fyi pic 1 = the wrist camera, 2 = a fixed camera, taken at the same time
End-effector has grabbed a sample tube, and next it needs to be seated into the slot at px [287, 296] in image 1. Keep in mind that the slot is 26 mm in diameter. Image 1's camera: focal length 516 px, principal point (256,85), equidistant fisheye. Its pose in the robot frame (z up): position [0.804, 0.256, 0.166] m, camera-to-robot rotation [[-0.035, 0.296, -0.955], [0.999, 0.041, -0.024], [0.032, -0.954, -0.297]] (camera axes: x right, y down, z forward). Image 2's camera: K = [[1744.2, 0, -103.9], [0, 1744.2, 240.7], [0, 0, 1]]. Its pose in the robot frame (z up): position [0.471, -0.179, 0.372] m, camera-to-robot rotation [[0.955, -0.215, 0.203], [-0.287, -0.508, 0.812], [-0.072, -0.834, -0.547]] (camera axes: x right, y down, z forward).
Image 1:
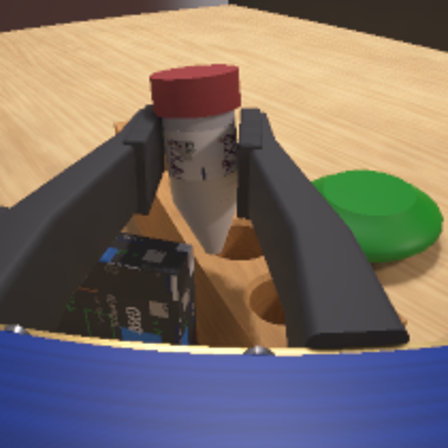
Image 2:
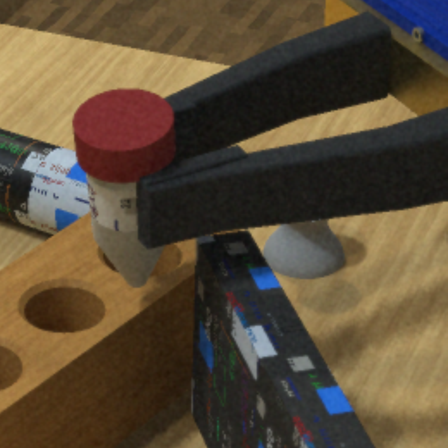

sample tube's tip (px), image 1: (213,250)
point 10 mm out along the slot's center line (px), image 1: (288,274)
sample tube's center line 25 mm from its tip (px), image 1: (205,186)
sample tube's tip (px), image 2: (136,281)
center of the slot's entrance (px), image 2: (142,251)
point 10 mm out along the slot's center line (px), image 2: (142,225)
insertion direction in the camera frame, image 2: [0.07, 0.83, 0.55]
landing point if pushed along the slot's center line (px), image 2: (136,303)
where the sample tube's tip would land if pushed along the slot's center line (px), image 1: (213,269)
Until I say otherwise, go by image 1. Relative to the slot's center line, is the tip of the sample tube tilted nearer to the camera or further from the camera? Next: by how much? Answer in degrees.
7° nearer
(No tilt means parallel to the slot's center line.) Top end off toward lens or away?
away
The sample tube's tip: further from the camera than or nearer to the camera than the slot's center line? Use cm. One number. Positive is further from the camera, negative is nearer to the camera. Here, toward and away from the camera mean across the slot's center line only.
1.4
